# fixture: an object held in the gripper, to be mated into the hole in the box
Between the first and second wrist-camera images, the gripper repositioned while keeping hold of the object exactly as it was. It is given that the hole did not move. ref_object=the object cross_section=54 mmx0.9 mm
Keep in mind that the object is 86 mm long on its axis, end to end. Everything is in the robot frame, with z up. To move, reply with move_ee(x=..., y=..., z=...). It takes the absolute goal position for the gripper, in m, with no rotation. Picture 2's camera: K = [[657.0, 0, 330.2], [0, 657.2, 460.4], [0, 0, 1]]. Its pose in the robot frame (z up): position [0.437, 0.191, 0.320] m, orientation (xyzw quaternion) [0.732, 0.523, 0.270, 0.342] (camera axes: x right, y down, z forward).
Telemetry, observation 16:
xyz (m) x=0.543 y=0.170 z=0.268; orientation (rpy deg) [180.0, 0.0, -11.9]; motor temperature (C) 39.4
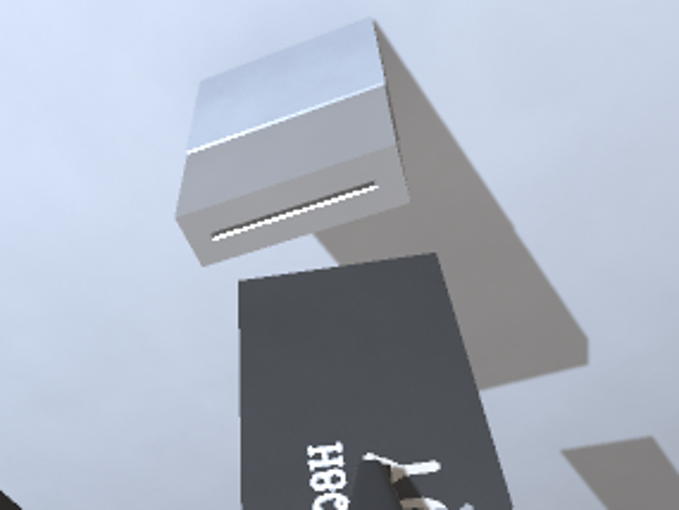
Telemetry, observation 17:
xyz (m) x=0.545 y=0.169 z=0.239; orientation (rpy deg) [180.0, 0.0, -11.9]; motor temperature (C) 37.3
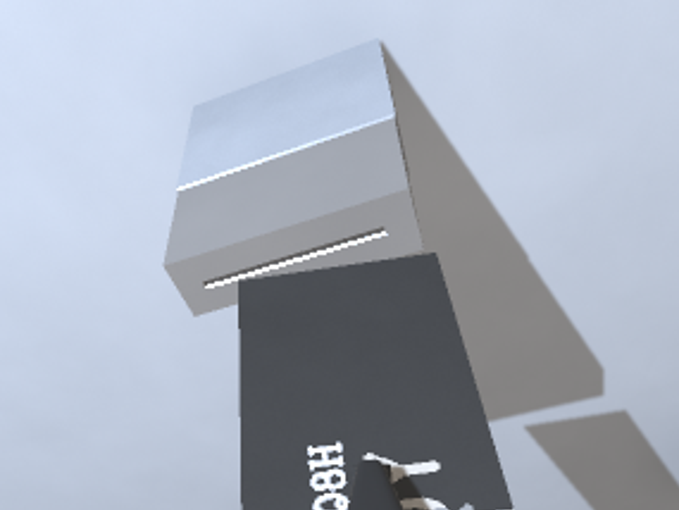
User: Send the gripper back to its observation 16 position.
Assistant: move_ee(x=0.543, y=0.170, z=0.268)
